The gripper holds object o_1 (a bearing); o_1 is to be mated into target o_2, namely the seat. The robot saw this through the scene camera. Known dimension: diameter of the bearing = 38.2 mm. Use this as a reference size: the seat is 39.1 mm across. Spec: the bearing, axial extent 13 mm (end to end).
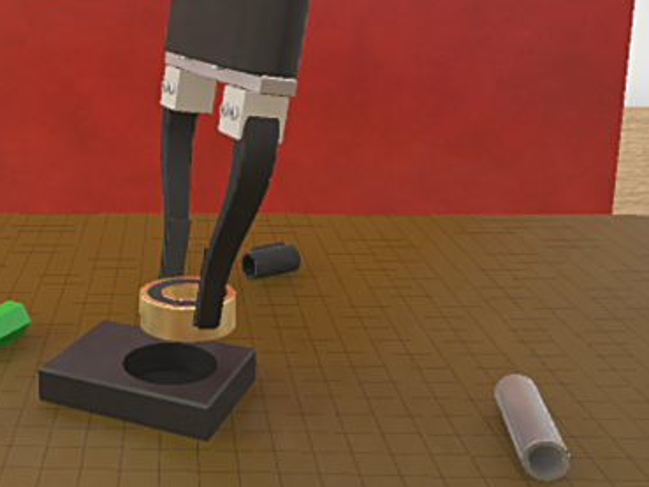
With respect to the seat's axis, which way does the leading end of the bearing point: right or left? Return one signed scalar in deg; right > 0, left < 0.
+1
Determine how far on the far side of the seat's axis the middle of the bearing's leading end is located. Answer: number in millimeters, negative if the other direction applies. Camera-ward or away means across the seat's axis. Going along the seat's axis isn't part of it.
-1.5
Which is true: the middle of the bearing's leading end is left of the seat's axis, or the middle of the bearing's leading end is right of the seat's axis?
Right
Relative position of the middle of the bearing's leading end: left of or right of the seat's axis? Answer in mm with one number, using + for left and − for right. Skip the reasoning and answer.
-7.2
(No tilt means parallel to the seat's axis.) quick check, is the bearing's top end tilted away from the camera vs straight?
yes
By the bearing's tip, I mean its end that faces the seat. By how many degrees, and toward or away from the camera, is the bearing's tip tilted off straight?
2 degrees, toward the camera.
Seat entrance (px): (169, 362)
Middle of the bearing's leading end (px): (187, 323)
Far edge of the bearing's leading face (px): (187, 306)
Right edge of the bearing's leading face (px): (235, 323)
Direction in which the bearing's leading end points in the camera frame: [0.03, 0.98, 0.18]
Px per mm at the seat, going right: 2.4
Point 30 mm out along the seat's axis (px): (169, 294)
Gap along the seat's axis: 18.1 mm
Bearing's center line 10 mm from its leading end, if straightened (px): (187, 300)
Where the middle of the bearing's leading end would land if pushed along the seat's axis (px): (187, 364)
